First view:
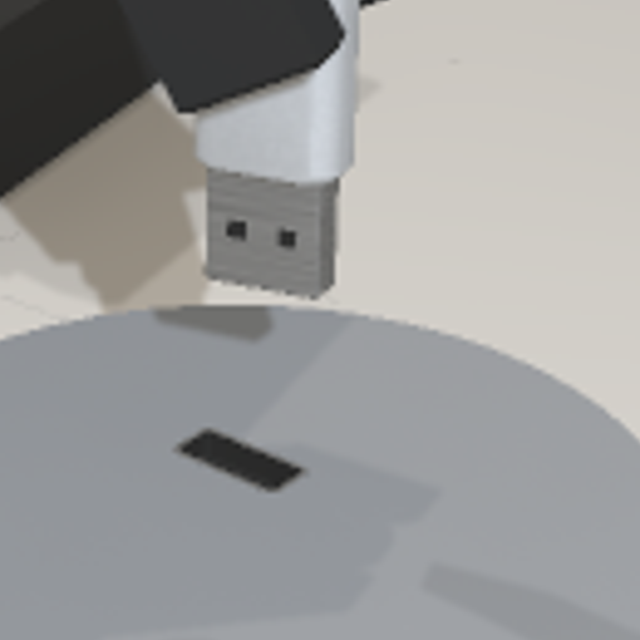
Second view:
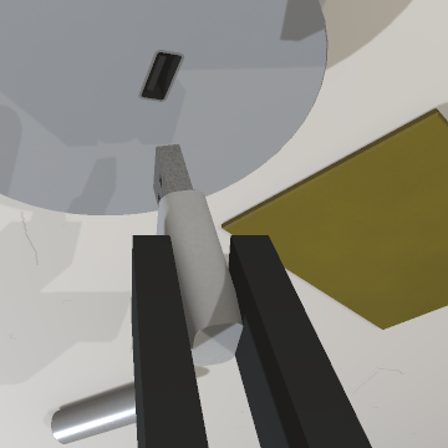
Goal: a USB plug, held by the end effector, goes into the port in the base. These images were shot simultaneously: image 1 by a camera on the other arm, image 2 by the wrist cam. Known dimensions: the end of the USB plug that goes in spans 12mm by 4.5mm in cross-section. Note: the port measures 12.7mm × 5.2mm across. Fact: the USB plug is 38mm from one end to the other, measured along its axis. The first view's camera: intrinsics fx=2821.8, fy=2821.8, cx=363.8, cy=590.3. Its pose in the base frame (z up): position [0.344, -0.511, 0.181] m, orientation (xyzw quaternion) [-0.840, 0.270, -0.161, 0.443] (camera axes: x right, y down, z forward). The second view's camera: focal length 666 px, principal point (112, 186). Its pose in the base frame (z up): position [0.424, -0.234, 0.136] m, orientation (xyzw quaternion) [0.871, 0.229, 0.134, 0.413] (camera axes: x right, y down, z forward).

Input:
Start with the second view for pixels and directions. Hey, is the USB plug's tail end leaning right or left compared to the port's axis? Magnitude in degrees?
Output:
Right, 6°
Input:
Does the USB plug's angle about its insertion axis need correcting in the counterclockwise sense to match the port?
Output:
No.
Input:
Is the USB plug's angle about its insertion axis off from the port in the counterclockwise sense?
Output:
Yes.
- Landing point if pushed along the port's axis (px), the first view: (267, 471)
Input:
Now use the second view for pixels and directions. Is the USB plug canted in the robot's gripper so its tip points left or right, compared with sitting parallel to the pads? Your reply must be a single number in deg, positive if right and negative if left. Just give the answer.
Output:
-9
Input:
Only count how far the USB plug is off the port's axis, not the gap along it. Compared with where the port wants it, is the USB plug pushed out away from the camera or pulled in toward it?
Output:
Pushed out
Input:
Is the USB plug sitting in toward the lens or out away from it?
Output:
out
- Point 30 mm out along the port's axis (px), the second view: (175, 189)
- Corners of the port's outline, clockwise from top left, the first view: (175, 449), (208, 430), (304, 470), (272, 491)
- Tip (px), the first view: (269, 282)
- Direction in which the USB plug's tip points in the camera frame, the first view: [-0.04, 0.89, 0.46]
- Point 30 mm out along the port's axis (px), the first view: (242, 193)
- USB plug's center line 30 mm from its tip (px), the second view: (203, 300)
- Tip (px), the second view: (165, 166)
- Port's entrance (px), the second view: (160, 76)
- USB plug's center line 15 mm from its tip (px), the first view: (274, 134)
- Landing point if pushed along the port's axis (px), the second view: (156, 89)
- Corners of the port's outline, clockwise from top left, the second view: (158, 51), (182, 55), (163, 100), (140, 96)
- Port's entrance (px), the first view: (239, 460)
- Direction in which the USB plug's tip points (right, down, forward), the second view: [-0.15, -0.75, 0.64]
